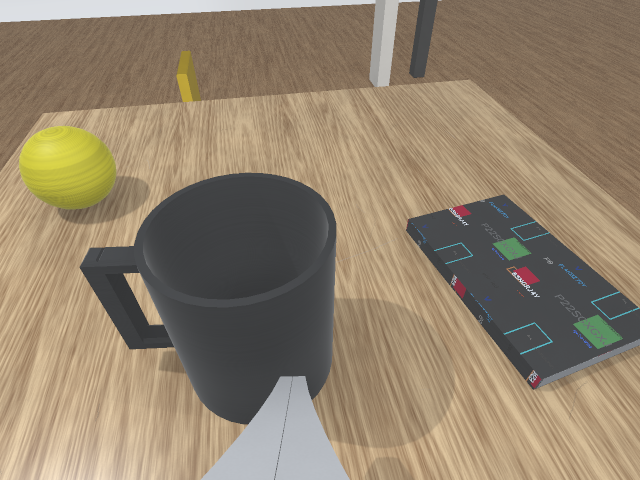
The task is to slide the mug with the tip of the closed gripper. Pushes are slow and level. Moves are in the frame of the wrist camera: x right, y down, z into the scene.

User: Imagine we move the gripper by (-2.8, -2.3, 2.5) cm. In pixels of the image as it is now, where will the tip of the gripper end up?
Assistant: (236, 320)

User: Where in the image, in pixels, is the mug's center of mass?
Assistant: (242, 310)

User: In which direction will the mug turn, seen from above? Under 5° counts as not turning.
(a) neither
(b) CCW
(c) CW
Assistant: c

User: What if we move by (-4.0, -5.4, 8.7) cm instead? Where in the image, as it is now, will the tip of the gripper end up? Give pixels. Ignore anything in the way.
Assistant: (238, 250)

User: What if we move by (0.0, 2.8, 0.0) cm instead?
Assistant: (293, 464)

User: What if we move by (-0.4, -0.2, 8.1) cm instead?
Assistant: (296, 337)

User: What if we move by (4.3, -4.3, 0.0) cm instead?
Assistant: (403, 283)

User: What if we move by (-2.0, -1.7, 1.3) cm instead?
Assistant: (249, 339)

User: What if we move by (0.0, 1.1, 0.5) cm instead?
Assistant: (294, 413)
